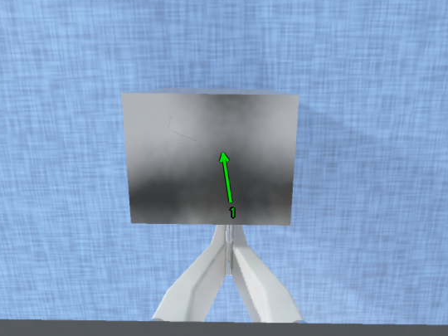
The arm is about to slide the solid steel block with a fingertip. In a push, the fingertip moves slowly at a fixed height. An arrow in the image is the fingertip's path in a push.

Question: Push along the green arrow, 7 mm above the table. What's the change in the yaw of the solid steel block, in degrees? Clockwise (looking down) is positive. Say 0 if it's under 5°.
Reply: 0
